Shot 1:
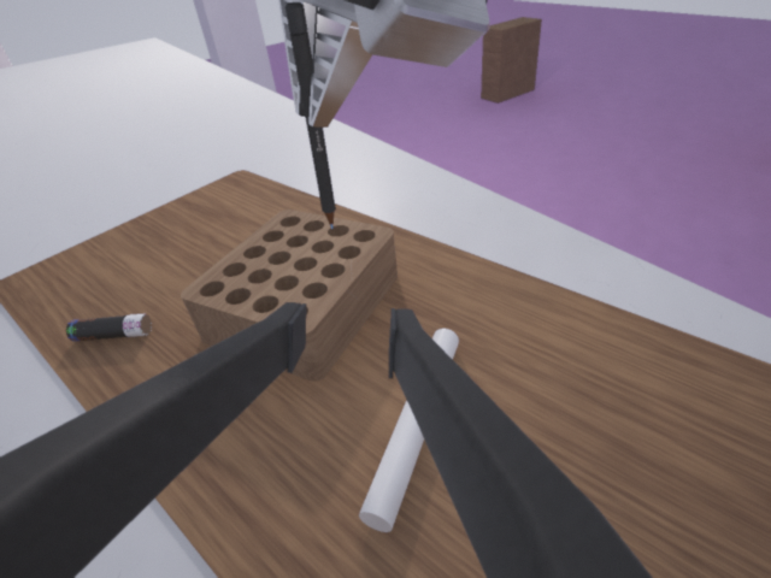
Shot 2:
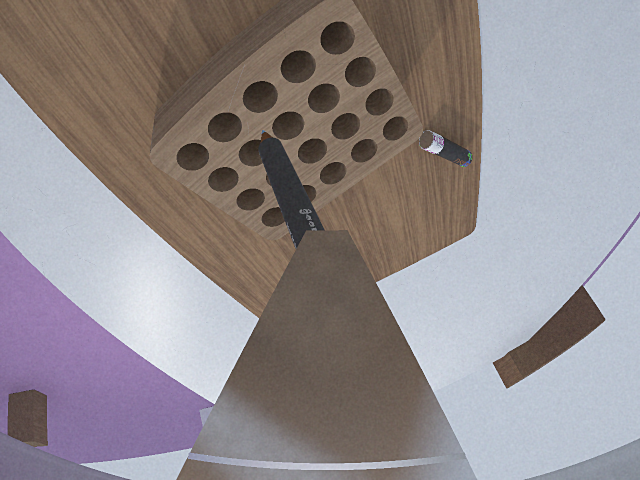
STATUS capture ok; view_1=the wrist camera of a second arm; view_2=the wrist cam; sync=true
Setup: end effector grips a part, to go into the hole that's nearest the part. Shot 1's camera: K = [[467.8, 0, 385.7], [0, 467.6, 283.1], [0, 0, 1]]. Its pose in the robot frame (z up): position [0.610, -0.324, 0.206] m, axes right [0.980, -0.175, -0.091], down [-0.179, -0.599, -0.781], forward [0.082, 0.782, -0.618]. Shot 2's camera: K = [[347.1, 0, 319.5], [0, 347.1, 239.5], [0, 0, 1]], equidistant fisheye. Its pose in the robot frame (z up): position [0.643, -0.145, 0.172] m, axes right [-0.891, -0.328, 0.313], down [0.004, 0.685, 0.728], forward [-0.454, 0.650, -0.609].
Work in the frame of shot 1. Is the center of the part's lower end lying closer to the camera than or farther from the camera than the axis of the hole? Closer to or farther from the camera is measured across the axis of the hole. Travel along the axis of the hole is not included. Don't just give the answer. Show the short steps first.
Shot 1: leading end at [332, 228], hole at [332, 270]
Shot 2: leading end at [263, 131], hole at [260, 97]
Let g be the gap along the axis, d the offset away from shot 1's camera, and s the offset to the right in shot 1
s ≈ 4.3 mm
In shot 1 it looks 24.0 mm out along the axis: 0.81 g + 0.58 d - 0.01 s = 24.0
In shot 2 it looks -4.0 mm across the axis (right is positive): -0.56 d - 0.83 s = -4.0
Solving: g = 29.1 mm, d = 0.8 mm
Answer: Farther
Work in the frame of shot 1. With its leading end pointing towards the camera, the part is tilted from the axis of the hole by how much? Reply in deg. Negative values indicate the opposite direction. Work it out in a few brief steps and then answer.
Leading end at [332, 228]
50 mm back along its center line: [318, 146]
If it were straight, that would be at [316, 144]
The difference has a component of 2.3 px closer to the camera
At about 0.74 px/mm, that's 2.3 / 0.74 = 3.1 mm
Its tail end leans asin(3.1 / 50) = 4° that way, so its leading end points farther from the camera
Answer: -4
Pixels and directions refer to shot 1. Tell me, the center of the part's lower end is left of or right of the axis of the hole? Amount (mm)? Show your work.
Leading end at [332, 228], hole at [332, 270]
Gap along the axis ≈ 29.0 mm
Pushed straight in, it lands at [339, 268]
Its miss has a component of 7.1 px right
Scale that way ≈ 1.64 px/mm
Offset = 7.1 / 1.64 = 4.3 mm
Answer: 4.3 mm right
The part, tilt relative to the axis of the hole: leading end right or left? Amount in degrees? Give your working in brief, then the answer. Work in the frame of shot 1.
Leading end at [332, 228]
50 mm back along its center line: [318, 146]
If it were straight, that would be at [316, 144]
The difference has a component of 1.5 px right
At about 1.98 px/mm, that's 1.5 / 1.98 = 0.8 mm
Its tail end leans asin(0.8 / 50) = 1° that way, so its leading end points left
Answer: 1° left
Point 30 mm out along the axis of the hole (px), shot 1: [324, 228]
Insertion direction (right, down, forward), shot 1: [0.09, 0.78, 0.62]
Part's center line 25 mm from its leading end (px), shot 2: [279, 168]
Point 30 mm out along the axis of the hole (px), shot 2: [275, 131]
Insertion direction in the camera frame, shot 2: [-0.31, -0.73, 0.61]
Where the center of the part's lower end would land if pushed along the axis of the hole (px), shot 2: [250, 97]
